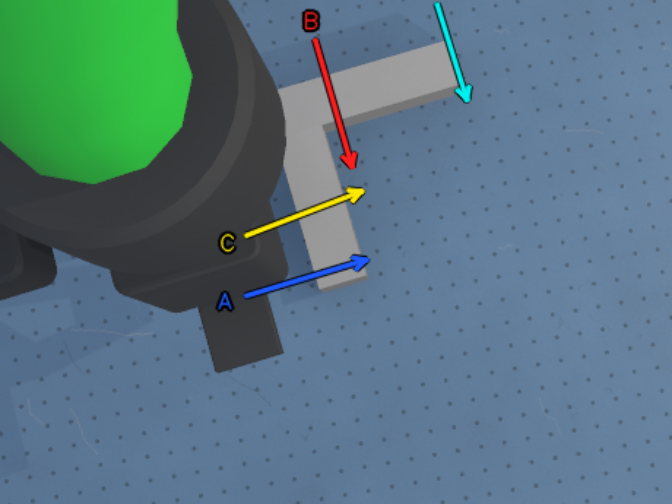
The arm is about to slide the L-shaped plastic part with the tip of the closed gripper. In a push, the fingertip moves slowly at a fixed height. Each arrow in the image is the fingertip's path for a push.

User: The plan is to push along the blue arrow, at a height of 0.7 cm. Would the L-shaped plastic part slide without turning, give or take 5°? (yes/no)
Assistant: no
